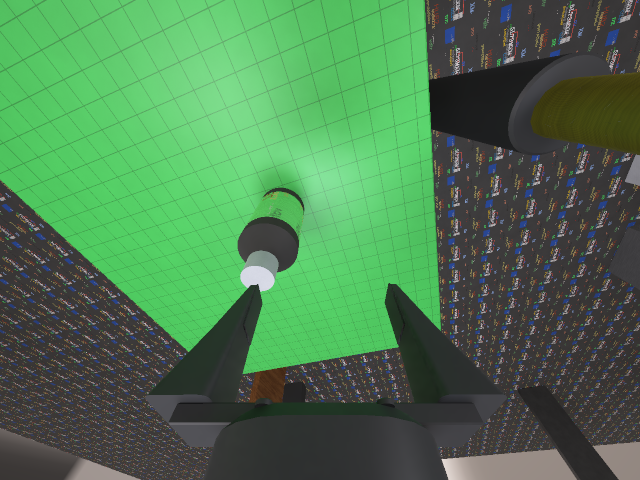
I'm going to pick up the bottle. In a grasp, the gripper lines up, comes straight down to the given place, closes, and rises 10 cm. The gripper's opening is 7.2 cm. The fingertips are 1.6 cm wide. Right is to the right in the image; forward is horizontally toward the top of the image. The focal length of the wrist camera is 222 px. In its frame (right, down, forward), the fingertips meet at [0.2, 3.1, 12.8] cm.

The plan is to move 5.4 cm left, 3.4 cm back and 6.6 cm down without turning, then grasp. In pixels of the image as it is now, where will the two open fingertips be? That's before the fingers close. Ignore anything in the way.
[222, 266] and [302, 266]

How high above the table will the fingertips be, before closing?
12.2 cm

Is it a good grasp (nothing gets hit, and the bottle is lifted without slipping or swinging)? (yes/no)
yes
